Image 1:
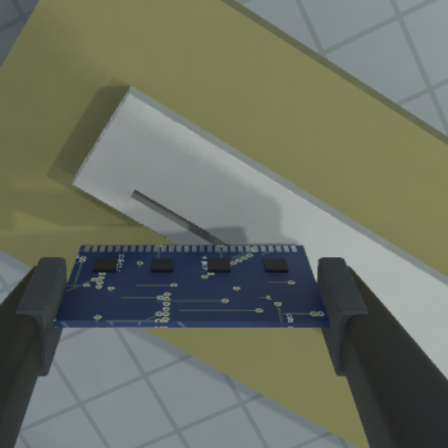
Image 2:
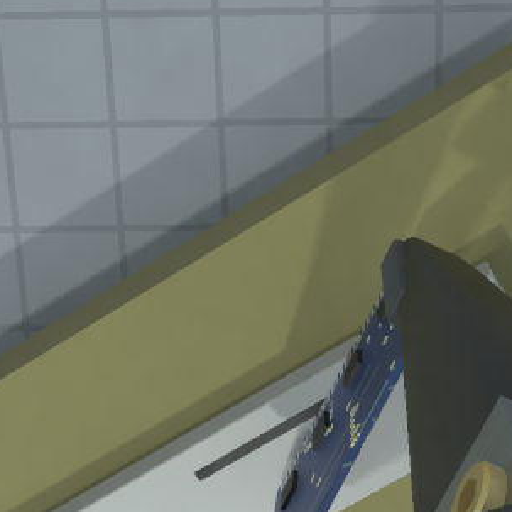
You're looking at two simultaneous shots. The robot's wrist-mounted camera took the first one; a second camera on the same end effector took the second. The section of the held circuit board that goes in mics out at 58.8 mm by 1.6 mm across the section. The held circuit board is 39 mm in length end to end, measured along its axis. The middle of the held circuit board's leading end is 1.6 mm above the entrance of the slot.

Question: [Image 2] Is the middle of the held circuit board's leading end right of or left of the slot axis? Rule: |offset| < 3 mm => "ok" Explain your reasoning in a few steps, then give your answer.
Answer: Leading end at (342, 374), slot at (317, 408)
Gap along the axis ≈ 1.6 mm
Pushed straight in, it lands at (342, 371)
Its miss has a component of 22.1 px right
Scale that way ≈ 4.92 px/mm
Offset = 22.1 / 4.92 = 4.5 mm
Answer: Right

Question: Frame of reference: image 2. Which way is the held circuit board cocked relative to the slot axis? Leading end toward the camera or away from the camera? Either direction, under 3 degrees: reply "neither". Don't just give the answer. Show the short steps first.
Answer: If it were straight, the held circuit board would be seen about 24° from end-on
It's seen about 25° from end-on
Its back end leans 25 - 24 = 1° away from the camera, so its leading end points toward the camera
Answer: neither

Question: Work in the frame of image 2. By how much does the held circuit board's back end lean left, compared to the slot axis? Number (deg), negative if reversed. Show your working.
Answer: Leading end at (342, 374)
30 mm back along its center line: (341, 449)
If it were straight, that would be at (338, 448)
The difference has a component of 3.3 px right
At about 5.88 px/mm, that's 3.3 / 5.88 = 0.6 mm
Its back end leans asin(0.6 / 30) = 1° that way, so its leading end points left
Answer: -1

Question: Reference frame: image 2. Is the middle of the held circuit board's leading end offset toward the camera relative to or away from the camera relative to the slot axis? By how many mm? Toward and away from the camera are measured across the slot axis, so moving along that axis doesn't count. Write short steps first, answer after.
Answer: Image 2: leading end at (342, 374), slot at (317, 408)
Image 1: leading end at (192, 247), slot at (228, 248)
Let g be the gap along the axis, d the offset away from image 2's camera, and s the offset to the right in image 2
s ≈ 4.5 mm
In image 2 it looks -7.1 mm out along the axis: 0.44 g + 0.9 d - 0.02 s = -7.1
In image 1 it looks -1.2 mm out along the axis: 0.44 g - 0.23 d - 0.87 s = -1.2
Solving: g = 1.7 mm, d = -8.6 mm
Answer: Toward, 8.6 mm

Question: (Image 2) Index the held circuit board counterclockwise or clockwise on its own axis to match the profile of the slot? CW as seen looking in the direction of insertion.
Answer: Clockwise

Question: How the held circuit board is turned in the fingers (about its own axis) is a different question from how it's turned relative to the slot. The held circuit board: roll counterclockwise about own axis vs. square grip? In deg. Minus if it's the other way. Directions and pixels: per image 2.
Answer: 0

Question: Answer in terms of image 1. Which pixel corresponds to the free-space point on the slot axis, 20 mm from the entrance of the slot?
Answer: (232, 285)

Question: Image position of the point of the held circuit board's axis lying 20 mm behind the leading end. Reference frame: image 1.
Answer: (192, 283)

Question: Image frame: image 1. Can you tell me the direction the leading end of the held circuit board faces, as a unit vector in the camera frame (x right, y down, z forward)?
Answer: [0.00, -0.25, 0.97]

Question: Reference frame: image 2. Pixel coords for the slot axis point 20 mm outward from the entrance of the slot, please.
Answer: (312, 457)

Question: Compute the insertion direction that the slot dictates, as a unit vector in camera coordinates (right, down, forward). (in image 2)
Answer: [0.02, -0.24, 0.97]

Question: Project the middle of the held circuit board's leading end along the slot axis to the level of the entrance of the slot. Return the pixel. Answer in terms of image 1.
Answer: (191, 245)

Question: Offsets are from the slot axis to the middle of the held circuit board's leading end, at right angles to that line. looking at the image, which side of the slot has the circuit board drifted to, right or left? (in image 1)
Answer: left

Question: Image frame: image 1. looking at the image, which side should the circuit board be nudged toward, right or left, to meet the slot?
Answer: right

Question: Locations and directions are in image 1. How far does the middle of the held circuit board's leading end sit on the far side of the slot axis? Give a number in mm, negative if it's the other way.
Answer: -1.6

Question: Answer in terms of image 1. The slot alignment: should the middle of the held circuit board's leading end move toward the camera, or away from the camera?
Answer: Away
